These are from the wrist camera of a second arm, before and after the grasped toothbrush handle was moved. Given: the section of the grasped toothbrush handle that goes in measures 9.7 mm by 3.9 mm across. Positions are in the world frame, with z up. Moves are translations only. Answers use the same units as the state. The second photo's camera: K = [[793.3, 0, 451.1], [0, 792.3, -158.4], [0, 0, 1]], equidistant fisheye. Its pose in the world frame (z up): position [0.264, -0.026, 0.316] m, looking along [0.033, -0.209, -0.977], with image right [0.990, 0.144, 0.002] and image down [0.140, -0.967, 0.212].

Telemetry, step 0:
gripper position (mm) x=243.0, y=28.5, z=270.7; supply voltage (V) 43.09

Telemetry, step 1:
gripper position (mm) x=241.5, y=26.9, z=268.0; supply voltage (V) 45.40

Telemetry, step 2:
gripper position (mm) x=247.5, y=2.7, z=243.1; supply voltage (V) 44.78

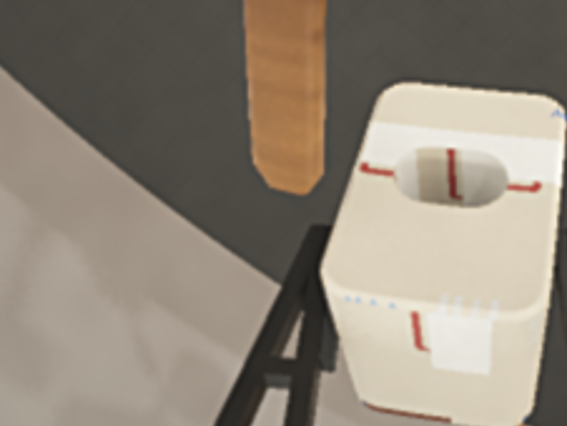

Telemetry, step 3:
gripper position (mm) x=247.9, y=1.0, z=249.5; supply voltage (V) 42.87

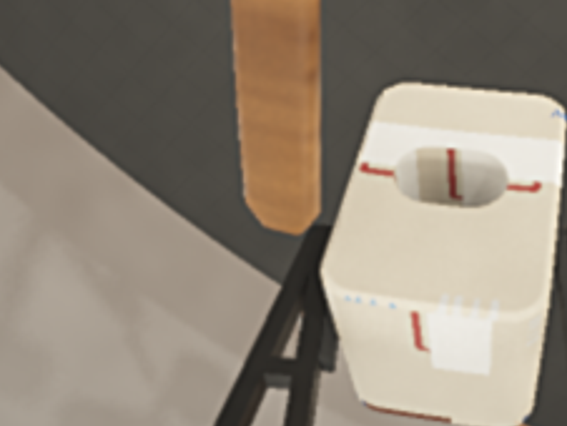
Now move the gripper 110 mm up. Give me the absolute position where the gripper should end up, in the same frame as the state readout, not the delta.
x=247.9, y=1.0, z=359.5
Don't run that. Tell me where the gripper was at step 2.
x=247.5, y=2.7, z=243.1
